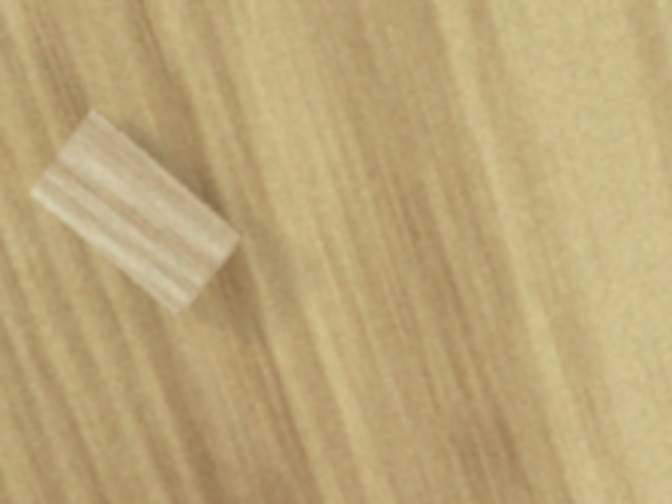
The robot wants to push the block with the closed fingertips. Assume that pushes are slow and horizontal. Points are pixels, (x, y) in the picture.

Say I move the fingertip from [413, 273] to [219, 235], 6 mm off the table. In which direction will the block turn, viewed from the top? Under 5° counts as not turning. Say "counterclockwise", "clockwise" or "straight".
straight
